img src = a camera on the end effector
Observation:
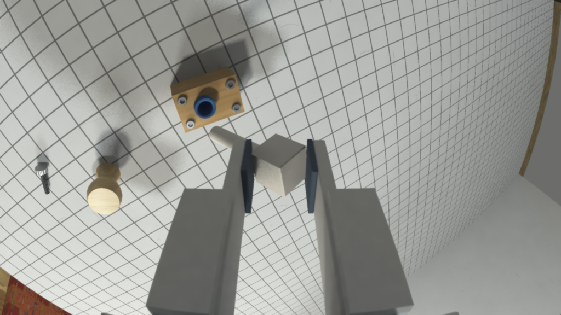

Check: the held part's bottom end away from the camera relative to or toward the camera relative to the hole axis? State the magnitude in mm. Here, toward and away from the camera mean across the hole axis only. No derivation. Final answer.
0.3 mm away
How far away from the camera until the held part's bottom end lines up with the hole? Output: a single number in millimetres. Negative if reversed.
-0.3
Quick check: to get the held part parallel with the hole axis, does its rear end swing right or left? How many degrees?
24.2° left
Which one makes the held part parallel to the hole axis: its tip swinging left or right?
Right
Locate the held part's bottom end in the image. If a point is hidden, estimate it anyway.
(214, 132)
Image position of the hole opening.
(205, 108)
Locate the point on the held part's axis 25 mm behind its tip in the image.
(243, 146)
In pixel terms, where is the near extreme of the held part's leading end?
(212, 128)
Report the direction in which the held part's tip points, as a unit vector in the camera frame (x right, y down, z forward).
[-0.74, -0.34, 0.59]
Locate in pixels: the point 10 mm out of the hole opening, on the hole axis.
(208, 114)
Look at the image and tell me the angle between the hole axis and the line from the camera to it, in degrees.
23.4
